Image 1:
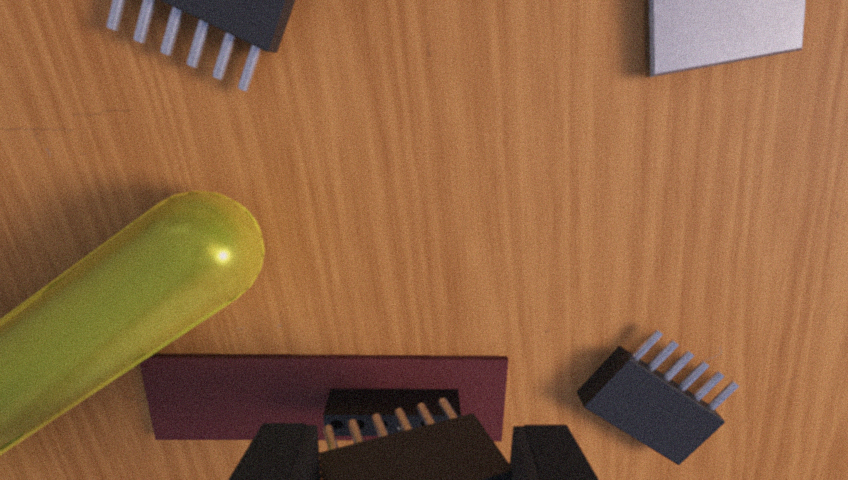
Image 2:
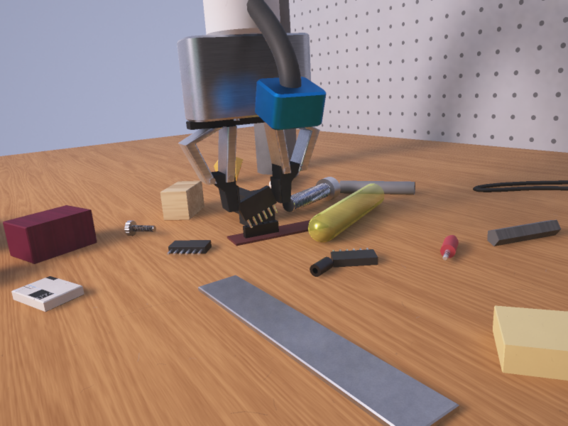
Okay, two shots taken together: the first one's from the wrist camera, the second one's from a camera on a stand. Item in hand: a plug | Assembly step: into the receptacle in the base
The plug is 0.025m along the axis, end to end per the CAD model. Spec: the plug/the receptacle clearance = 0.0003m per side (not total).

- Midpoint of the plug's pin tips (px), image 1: (387, 414)
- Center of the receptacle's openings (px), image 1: (392, 425)
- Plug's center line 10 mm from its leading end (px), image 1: (402, 447)
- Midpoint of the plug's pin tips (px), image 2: (264, 219)
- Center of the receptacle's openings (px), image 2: (260, 223)
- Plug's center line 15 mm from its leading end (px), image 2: (257, 204)
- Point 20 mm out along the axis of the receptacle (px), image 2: (258, 201)
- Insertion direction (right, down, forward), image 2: [0.07, 0.96, 0.27]
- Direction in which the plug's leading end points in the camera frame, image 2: [0.38, 0.84, 0.38]
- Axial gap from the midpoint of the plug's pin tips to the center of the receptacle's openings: 5 mm
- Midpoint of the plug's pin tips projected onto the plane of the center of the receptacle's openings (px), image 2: (264, 225)
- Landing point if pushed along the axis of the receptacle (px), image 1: (388, 399)
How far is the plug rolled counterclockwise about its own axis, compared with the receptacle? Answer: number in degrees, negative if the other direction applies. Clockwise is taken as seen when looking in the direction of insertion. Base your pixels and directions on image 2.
0
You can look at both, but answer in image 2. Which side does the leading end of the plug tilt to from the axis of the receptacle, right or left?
Right
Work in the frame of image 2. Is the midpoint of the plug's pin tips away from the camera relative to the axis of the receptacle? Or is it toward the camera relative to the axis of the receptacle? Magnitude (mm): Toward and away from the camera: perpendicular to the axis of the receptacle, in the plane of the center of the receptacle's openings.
Toward, 6 mm
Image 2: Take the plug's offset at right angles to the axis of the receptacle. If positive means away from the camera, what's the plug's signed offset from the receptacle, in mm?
-6 mm
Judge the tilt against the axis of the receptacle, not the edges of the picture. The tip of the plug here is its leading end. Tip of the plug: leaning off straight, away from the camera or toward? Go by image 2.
Away
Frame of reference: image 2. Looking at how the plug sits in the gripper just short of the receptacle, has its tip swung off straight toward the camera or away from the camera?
Its tip has swung 7° away from the camera.
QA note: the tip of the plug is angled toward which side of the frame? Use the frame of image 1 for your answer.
Left
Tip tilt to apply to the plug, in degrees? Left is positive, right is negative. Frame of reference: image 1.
-20°
